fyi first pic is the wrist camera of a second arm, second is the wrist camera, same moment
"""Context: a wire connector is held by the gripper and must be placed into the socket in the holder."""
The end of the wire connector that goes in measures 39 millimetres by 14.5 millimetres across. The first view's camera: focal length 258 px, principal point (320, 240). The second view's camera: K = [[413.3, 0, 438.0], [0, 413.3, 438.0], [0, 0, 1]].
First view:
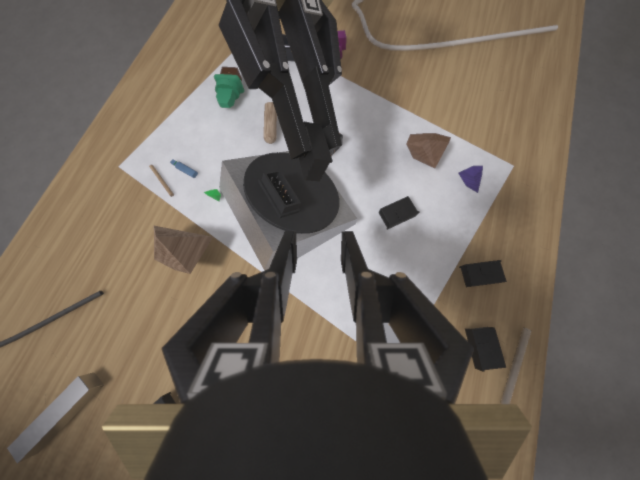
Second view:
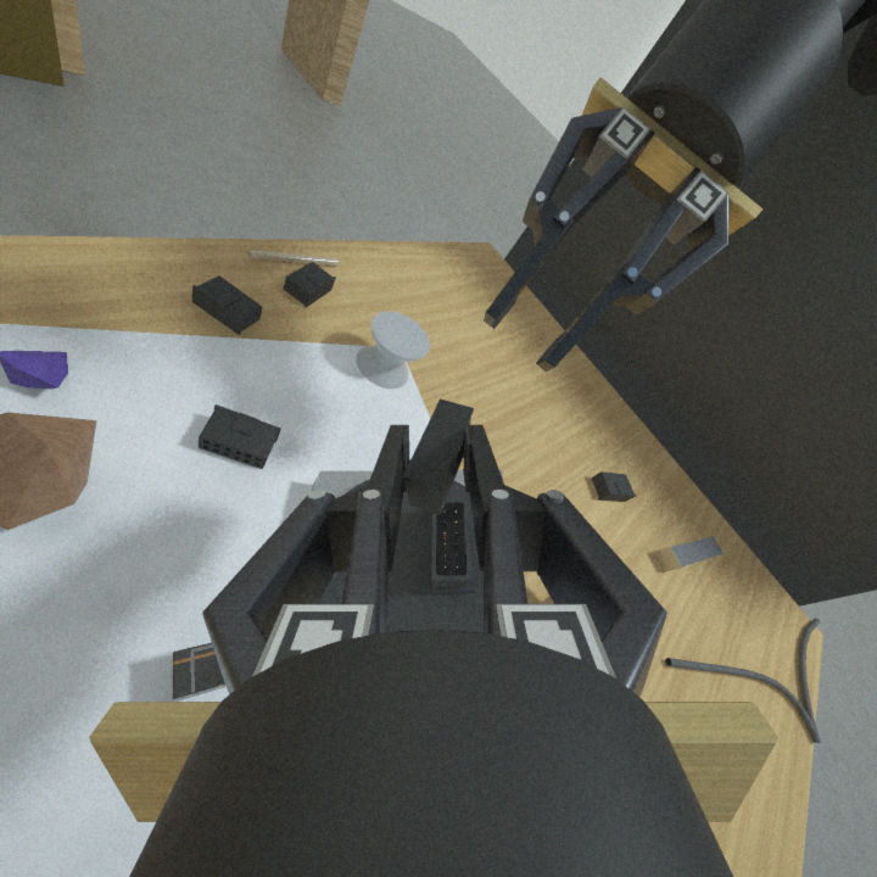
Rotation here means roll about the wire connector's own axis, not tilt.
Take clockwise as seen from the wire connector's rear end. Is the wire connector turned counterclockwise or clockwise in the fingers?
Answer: clockwise

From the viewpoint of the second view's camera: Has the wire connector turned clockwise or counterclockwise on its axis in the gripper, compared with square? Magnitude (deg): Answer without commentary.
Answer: 20° clockwise
